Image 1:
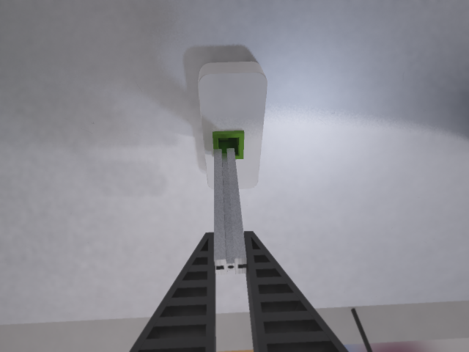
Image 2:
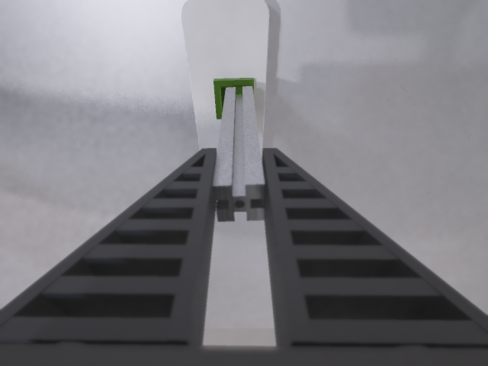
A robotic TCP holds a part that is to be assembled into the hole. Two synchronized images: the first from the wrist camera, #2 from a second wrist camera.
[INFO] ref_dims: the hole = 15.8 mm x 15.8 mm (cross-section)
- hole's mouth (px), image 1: (228, 147)
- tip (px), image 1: (224, 156)
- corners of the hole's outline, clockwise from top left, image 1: (218, 139), (238, 138), (238, 155), (218, 155)
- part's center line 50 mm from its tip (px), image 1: (227, 205)
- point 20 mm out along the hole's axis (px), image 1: (229, 163)
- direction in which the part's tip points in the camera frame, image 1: [-0.04, -0.67, 0.74]
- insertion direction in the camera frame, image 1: [-0.04, -0.67, 0.74]
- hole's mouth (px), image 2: (234, 100)
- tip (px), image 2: (239, 100)
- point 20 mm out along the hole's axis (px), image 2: (233, 113)
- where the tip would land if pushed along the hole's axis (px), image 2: (239, 95)
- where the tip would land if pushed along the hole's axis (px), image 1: (224, 150)
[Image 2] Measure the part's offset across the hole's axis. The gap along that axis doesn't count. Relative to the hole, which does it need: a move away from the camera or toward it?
away
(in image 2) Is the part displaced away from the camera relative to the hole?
No
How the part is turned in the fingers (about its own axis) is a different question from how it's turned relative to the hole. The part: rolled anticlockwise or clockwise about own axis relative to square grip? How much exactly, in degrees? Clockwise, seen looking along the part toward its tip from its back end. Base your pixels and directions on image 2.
anticlockwise, 3°
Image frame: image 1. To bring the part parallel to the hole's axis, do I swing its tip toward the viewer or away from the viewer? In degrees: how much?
0°
